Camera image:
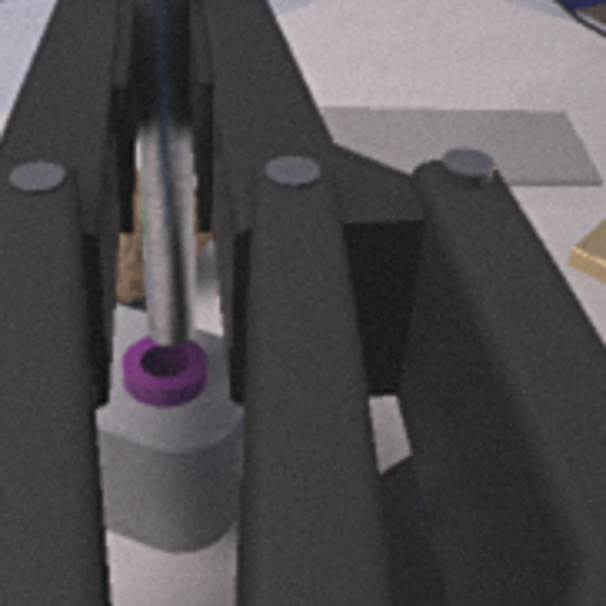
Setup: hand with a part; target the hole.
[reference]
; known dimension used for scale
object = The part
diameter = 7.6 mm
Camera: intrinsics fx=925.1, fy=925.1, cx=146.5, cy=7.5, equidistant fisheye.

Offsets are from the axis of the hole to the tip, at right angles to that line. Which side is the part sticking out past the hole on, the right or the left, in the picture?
right

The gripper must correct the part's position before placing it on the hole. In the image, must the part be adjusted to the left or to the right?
To the left

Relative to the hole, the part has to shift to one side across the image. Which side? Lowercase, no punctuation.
left

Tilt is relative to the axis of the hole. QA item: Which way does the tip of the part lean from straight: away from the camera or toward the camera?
The tip leans 2.5° toward the camera.

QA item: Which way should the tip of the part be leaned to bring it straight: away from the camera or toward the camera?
The tip should be leaned 2.5° away from the camera.

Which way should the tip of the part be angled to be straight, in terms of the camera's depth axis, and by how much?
Away from the camera, 2.5°

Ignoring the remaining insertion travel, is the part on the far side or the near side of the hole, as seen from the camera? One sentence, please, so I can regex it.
It is on the far side.

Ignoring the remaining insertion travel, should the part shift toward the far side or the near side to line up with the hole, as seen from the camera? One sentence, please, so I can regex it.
It should shift toward the near side.

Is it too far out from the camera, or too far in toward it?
Too far out from the camera, 2 mm.
